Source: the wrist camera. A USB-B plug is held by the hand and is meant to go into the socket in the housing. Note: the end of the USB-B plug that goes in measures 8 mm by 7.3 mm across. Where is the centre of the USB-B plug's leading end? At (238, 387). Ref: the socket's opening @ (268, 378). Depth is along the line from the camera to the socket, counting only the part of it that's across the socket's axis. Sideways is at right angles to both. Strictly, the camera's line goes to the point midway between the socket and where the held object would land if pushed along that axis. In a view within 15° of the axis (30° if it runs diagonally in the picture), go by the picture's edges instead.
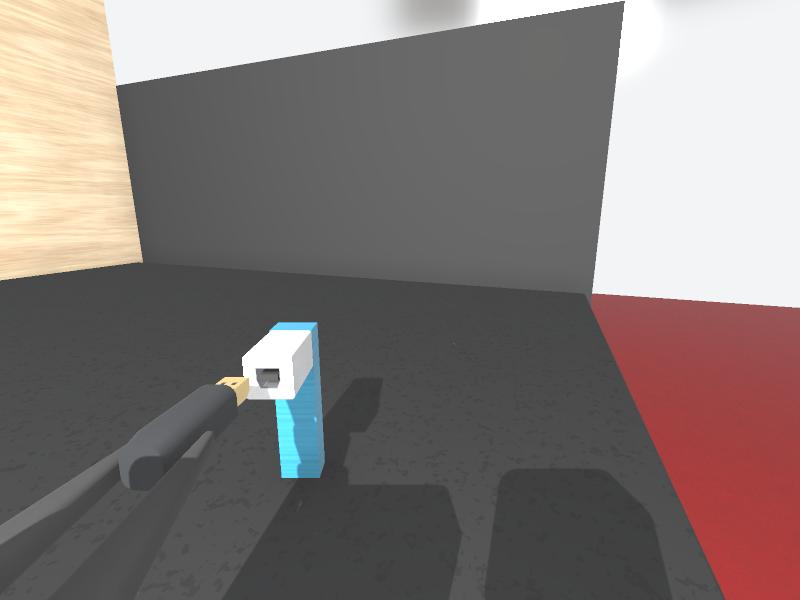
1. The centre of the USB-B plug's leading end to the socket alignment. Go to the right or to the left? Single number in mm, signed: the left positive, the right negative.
-5.8
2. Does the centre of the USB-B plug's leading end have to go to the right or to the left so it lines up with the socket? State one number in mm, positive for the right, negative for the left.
5.8
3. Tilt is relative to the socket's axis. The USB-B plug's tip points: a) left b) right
b
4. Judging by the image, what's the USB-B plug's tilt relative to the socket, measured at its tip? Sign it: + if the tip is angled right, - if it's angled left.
4.3°
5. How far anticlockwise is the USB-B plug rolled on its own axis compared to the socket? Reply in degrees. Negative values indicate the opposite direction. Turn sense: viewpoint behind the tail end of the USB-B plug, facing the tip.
0.0
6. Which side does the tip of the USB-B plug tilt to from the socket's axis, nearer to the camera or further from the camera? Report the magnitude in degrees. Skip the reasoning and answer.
0.6° further
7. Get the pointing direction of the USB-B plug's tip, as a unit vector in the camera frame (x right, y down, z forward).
[0.05, -0.16, 0.99]
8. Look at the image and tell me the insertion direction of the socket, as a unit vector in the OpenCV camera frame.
[0.00, -0.22, 0.98]
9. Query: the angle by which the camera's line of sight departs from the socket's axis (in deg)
32.0
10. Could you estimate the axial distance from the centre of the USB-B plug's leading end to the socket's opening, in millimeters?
8.4
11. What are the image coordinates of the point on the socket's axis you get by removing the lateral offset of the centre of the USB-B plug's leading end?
(259, 389)
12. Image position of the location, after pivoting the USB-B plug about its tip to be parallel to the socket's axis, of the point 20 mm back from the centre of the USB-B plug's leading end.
(207, 420)
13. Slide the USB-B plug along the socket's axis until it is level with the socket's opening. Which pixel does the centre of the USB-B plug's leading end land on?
(248, 376)
